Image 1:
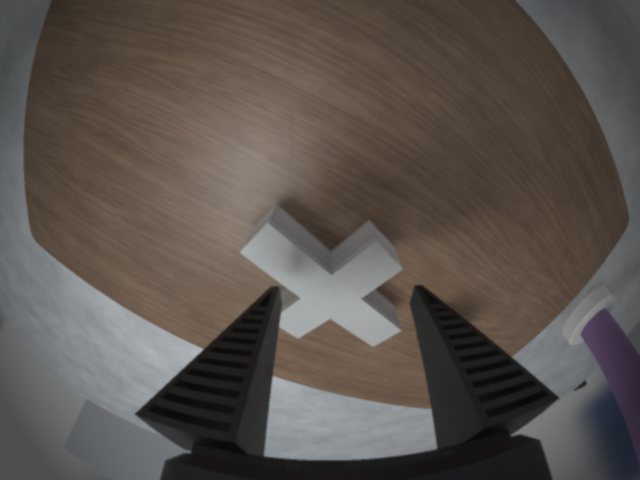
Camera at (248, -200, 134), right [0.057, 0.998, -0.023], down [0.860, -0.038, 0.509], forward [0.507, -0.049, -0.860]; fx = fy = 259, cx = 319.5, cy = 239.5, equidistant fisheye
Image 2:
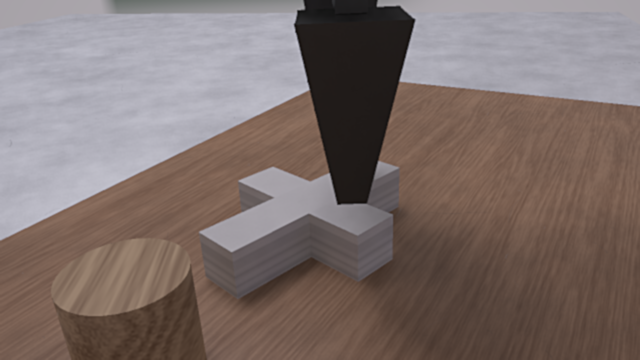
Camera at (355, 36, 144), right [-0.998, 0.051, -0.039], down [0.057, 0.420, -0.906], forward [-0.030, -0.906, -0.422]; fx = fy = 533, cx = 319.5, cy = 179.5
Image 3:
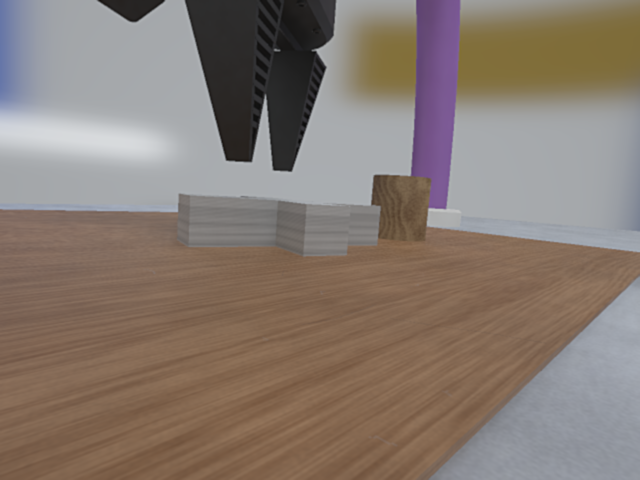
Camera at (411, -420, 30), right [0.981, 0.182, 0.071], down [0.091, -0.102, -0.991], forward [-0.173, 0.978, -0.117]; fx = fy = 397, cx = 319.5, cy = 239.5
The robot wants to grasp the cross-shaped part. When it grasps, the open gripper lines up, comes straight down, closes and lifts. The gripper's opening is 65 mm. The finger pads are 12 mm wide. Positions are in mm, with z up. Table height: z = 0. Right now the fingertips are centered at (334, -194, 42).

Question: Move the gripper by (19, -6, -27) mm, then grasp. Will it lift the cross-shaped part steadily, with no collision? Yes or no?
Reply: Yes

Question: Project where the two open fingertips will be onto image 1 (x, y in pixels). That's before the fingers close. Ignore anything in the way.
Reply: (281, 288) and (386, 288)

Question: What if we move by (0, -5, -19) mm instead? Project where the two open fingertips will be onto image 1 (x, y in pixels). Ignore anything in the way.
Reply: (276, 272) and (394, 272)

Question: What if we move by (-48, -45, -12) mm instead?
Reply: (183, 202) and (317, 197)
